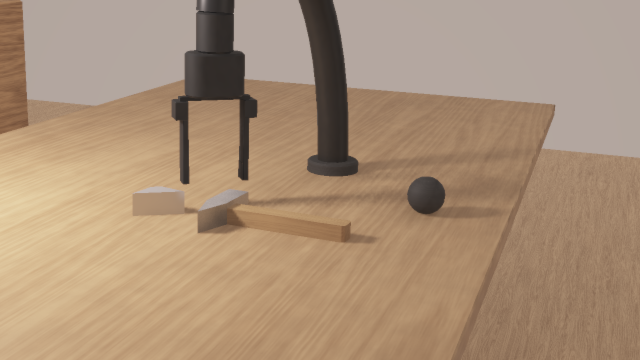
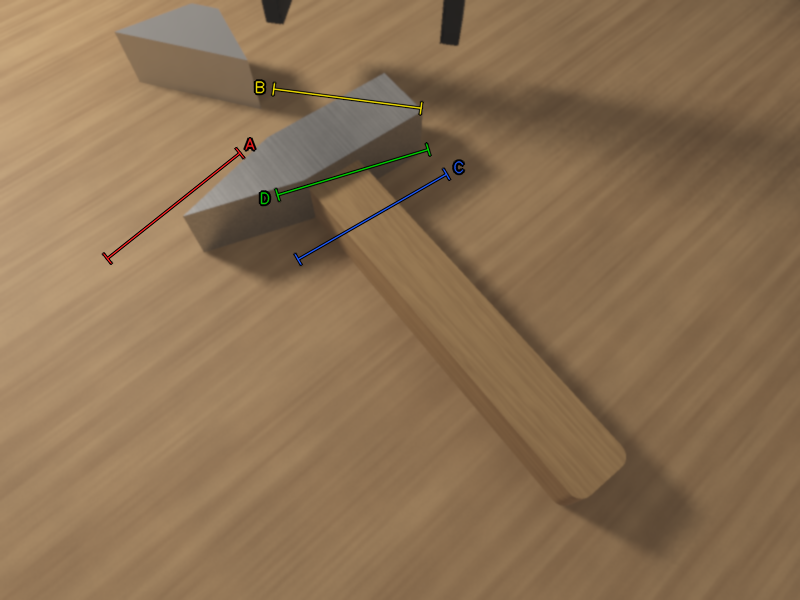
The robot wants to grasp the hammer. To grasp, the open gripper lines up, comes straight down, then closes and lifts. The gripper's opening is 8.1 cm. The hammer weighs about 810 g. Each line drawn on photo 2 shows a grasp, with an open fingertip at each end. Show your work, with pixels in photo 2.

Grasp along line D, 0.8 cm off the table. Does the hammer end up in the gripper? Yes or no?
Open fingertips: (277, 194) and (428, 149)
Way in: a finger hits the hammer at (275, 184).
Answer: No
